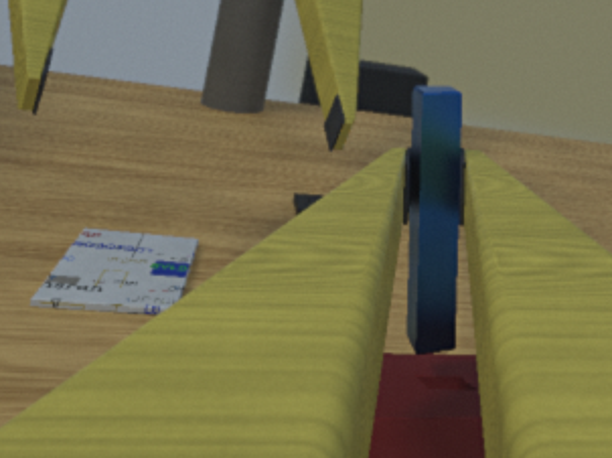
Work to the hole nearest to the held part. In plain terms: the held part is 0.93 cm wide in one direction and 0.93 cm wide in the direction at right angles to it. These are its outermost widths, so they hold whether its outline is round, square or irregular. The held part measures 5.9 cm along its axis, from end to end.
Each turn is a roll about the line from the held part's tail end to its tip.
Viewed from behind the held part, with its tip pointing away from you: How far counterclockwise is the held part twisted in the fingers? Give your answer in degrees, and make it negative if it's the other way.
15

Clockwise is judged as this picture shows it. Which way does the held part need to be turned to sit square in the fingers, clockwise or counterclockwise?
clockwise

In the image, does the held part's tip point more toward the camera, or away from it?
away

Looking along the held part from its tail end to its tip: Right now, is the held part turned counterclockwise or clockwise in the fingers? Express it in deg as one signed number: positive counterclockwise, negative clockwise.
15
